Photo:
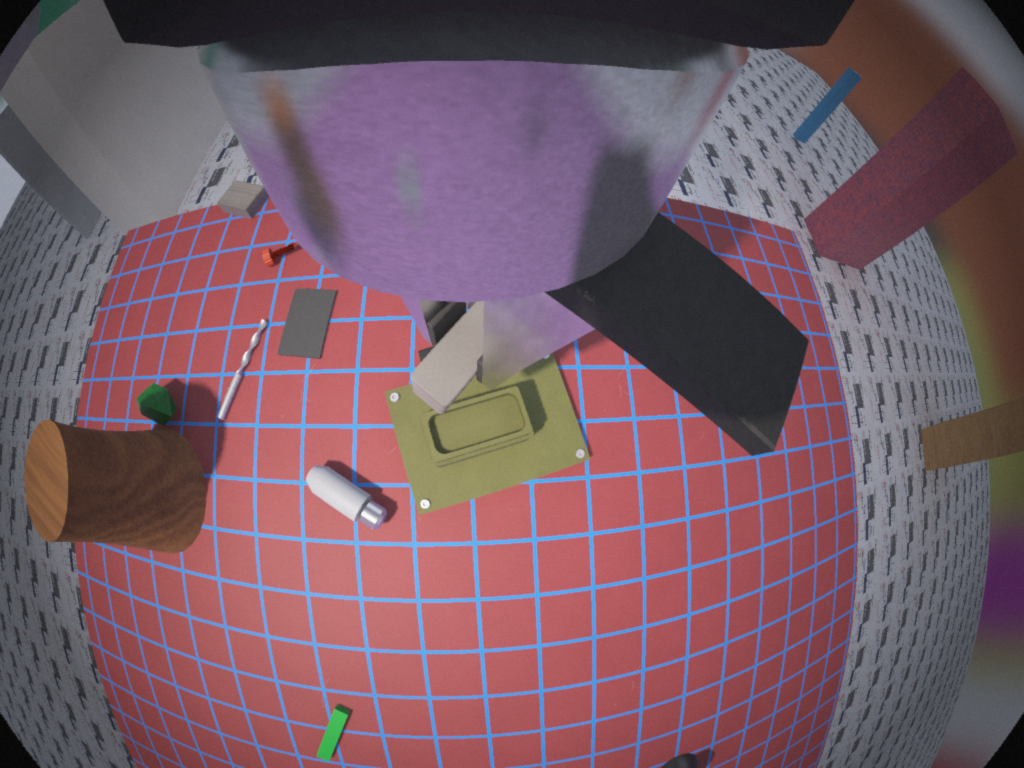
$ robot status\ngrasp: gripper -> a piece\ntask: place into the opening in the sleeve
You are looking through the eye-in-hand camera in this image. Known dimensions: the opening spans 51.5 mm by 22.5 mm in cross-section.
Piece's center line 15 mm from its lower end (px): (467, 350)
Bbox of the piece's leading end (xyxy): [412, 310, 510, 414]
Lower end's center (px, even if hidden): (463, 360)
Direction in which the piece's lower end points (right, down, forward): [-0.23, 0.17, 0.96]
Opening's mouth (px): (476, 423)
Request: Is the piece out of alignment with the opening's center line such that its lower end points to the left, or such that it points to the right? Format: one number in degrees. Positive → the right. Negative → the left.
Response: -6.3
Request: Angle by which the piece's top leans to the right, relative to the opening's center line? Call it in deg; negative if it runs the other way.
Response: 6.3
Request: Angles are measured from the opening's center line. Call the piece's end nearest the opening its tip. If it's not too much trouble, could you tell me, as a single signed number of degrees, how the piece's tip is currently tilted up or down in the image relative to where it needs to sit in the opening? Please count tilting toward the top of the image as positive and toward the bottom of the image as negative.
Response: +4.9°
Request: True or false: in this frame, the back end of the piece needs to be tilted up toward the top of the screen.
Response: True
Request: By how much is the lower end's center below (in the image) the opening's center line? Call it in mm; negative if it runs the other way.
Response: -14.8
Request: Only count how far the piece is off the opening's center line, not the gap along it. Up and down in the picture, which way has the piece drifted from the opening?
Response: Up
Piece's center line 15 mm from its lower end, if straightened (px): (462, 346)
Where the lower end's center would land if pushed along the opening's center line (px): (463, 396)
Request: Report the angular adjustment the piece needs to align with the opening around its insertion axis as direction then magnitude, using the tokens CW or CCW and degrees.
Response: CW 34.4
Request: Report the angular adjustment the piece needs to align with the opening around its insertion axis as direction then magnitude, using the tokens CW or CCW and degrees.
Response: CW 34.4
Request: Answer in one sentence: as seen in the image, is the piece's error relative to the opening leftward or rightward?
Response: Its error is leftward.
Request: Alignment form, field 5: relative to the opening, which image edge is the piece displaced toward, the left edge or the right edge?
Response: Left edge
